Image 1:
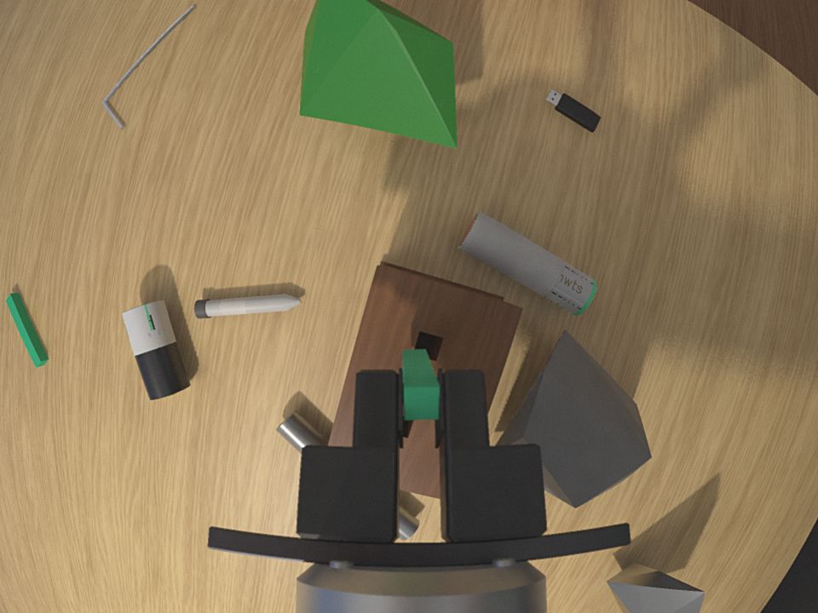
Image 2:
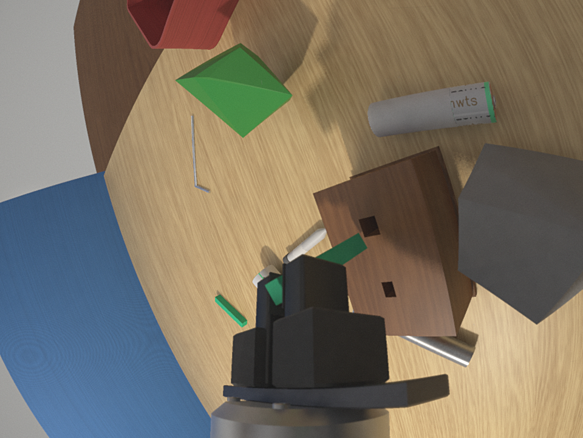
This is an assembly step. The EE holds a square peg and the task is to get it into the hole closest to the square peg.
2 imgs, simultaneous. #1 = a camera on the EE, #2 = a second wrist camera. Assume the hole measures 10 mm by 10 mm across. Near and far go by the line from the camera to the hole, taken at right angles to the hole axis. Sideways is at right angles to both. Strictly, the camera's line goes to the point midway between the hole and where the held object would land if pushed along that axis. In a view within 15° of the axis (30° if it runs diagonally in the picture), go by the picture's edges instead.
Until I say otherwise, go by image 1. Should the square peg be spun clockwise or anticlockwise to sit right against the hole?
clockwise
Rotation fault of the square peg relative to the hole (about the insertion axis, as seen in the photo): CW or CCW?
CCW
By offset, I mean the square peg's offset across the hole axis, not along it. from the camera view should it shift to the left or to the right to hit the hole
to the right
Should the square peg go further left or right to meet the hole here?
right
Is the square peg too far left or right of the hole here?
left
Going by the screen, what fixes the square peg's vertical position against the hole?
Bring it higher
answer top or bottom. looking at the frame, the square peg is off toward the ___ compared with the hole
bottom
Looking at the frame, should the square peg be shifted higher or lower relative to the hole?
Higher
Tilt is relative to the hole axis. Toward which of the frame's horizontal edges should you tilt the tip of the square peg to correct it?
Toward the top edge
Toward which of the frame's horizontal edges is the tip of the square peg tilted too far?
Toward the bottom edge
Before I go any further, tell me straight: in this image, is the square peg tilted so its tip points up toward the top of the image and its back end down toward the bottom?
No
